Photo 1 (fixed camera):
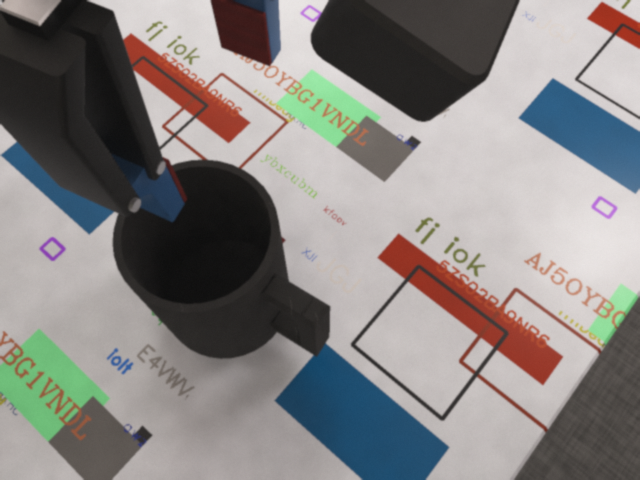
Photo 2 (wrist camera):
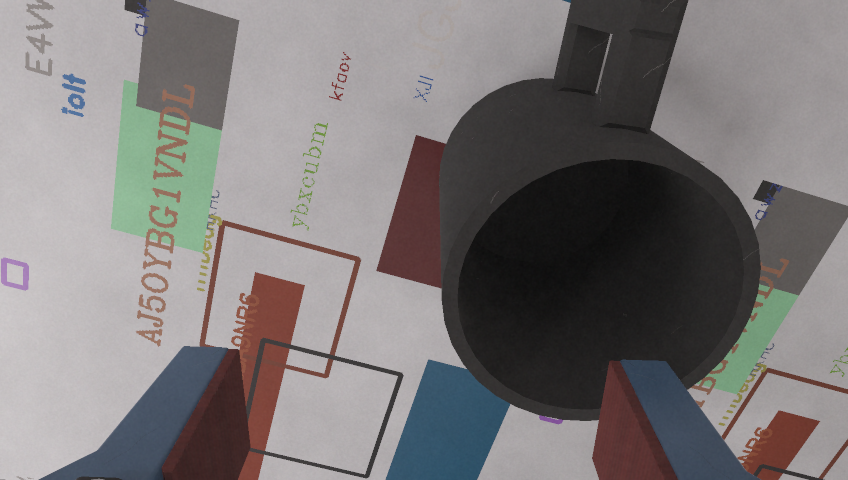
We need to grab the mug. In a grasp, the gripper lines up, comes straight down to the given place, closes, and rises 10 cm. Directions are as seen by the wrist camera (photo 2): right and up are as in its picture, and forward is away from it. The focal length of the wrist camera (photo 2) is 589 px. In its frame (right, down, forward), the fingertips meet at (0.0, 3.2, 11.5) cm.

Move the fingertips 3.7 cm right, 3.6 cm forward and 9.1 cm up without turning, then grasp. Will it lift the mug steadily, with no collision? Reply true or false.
true
